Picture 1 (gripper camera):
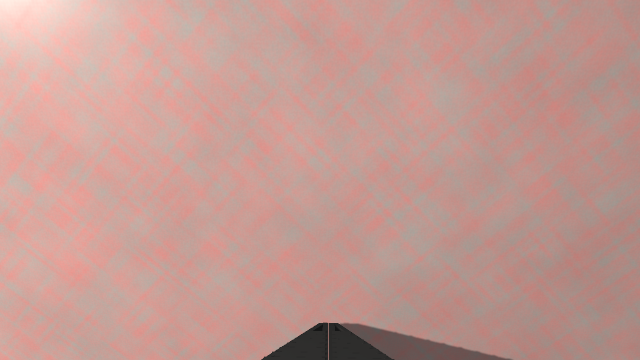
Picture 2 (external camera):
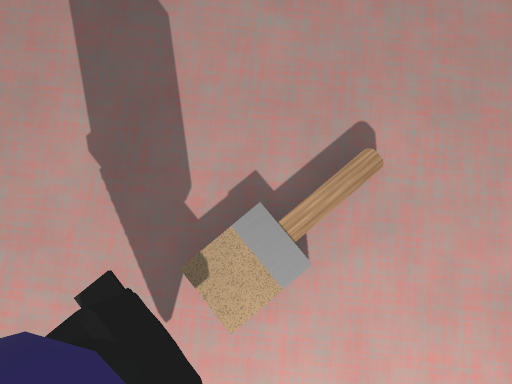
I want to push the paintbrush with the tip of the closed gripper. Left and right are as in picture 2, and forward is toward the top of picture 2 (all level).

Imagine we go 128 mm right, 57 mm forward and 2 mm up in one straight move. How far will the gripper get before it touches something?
About 33 mm
